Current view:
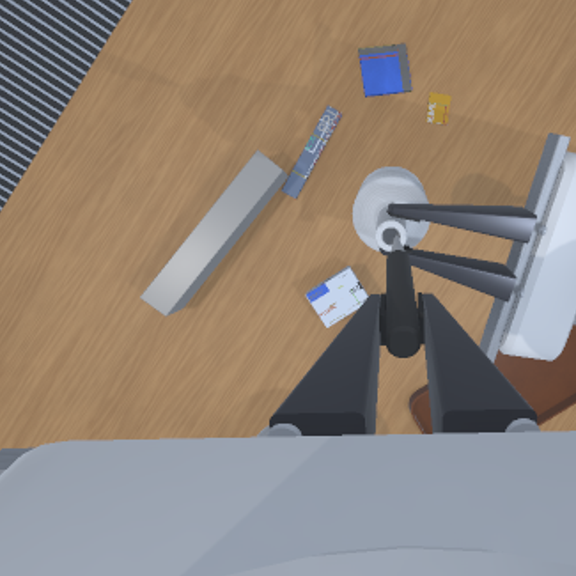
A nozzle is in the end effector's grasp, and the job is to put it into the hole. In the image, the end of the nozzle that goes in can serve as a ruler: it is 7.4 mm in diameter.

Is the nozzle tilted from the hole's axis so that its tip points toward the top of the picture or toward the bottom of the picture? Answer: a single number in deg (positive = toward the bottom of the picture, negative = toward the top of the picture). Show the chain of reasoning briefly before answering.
Tip at (396,236)
50 mm back along its center line: (398,271)
If it were straight, that would be at (397,271)
The difference has a component of 0.0 px toward the bottom of the picture
At about 2.73 px/mm, that's 0.0 / 2.73 = 0.0 mm
Its rear end leans asin(0.0 / 50) = 0° that way
Final answer: 0
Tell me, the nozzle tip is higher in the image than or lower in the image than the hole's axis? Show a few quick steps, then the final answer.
Tip at (396,236), hole at (390,236)
Gap along the axis ≈ 11.3 mm
Pushed straight in, it lands at (396,230)
Its miss has a component of 5.7 px toward the top of the picture
Scale that way ≈ 2.12 px/mm
Offset = 5.7 / 2.12 = 2.7 mm
Final answer: higher
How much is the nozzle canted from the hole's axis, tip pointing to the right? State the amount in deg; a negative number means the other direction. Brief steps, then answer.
Tip at (396,236)
50 mm back along its center line: (398,271)
If it were straight, that would be at (397,271)
The difference has a component of 1.7 px to the right
At about 2.87 px/mm, that's 1.7 / 2.87 = 0.6 mm
Its rear end leans asin(0.6 / 50) = 1° that way, so its tip points to the left
Final answer: -1
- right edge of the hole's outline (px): (400,236)
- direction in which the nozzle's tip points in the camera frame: [-0.03, -0.35, 0.93]
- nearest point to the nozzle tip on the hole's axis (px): (390,242)
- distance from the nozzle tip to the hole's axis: 3.8 mm
